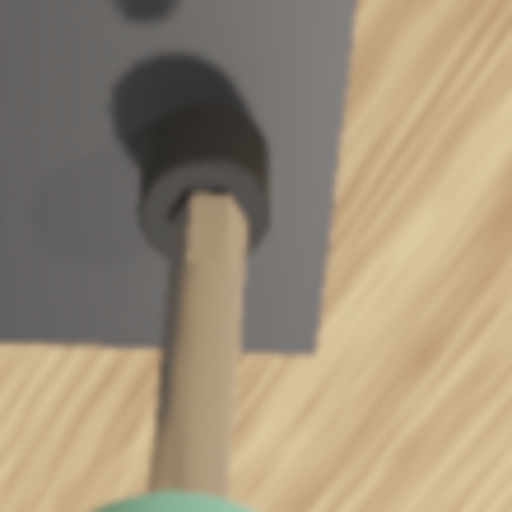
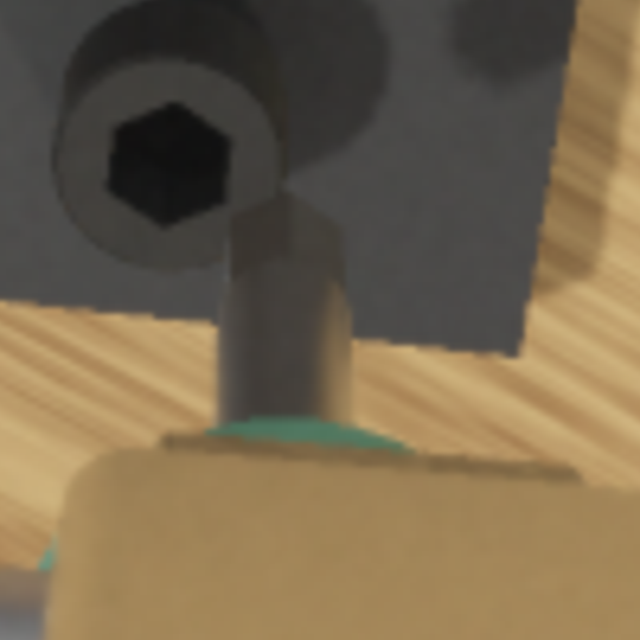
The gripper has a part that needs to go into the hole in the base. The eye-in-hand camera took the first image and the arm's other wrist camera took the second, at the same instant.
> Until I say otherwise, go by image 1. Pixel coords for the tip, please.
(210, 218)
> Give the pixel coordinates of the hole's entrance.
(204, 217)
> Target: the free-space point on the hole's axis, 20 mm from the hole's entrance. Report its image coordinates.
(201, 358)
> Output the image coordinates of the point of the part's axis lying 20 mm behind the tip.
(198, 368)
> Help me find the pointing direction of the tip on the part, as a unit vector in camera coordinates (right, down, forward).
[0.07, -0.78, 0.62]
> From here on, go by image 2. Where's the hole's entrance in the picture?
(169, 165)
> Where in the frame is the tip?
(283, 248)
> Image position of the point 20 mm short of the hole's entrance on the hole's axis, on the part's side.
(156, 323)
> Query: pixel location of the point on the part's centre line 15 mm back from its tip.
(284, 363)
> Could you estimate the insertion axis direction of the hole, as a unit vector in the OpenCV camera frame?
[0.00, -0.45, 0.89]
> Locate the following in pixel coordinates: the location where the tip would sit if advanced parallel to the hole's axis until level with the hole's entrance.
(284, 184)
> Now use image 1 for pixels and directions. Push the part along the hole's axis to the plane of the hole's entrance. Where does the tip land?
(211, 161)
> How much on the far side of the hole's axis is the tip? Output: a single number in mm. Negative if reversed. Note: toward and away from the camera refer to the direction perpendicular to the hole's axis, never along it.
-6.0
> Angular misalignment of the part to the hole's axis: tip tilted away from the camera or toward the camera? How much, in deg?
0°
